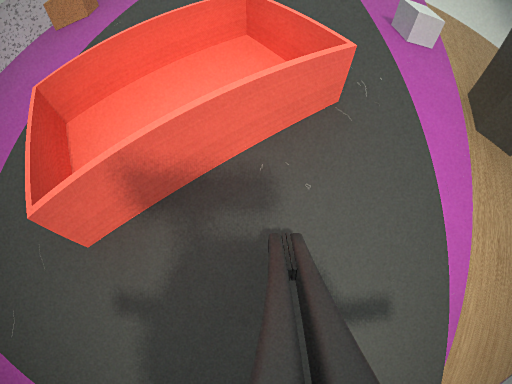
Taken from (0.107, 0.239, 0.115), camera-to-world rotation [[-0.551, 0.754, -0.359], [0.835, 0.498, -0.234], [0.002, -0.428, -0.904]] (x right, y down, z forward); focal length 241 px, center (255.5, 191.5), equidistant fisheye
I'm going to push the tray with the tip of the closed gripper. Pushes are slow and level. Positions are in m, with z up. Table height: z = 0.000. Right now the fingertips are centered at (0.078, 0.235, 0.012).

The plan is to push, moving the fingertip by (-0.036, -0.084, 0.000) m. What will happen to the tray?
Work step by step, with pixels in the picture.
The push goes from (284, 237) to (194, 111).
In the picture, it goes mostly up.
The center of mass is at (176, 88). Projected to the push's height, it's at (177, 93).
The push's line passes through the center of mass.
Pushing up, through the center of mass, slides it with almost no turn.
Answer: It slides along with almost no turn.

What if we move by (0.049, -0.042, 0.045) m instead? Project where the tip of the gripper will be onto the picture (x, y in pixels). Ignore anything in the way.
(86, 249)

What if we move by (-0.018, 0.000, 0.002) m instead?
(305, 203)

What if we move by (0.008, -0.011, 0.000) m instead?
(255, 240)
